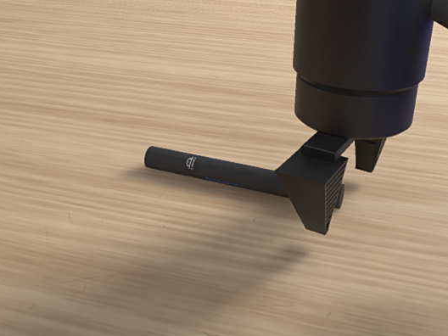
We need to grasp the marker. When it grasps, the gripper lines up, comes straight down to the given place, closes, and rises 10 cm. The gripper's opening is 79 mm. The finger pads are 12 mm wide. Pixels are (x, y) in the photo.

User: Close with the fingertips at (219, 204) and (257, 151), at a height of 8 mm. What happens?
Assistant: It's held firmly, and lifts cleanly.
